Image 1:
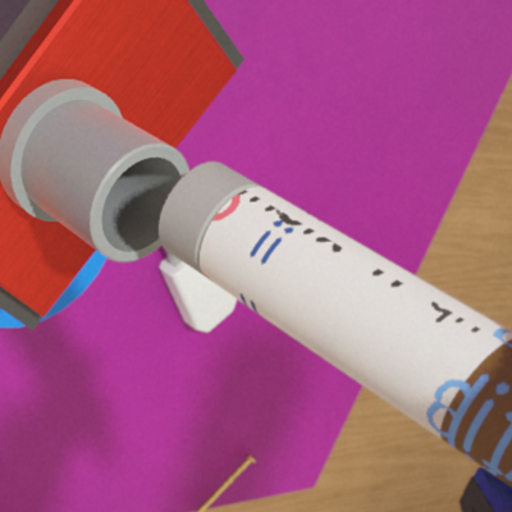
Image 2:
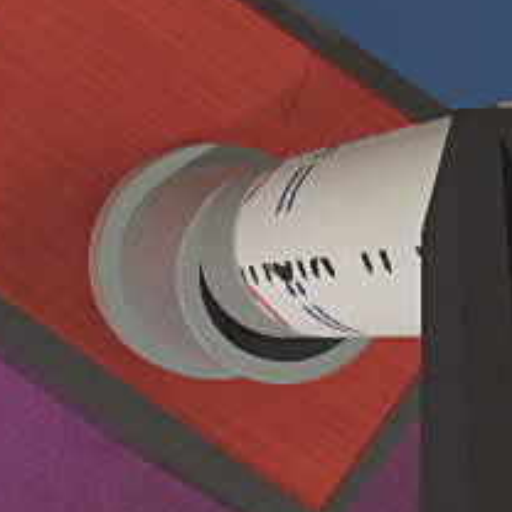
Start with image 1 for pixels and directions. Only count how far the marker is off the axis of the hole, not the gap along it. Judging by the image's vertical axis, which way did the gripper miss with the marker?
Up
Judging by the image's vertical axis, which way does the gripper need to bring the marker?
Down
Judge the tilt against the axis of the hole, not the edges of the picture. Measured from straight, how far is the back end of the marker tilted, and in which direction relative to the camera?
6°, away from the camera
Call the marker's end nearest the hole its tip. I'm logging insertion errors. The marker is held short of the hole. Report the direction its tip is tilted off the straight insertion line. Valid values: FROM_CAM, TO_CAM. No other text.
TO_CAM
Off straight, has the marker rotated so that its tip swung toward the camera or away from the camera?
Toward the camera
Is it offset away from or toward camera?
Away
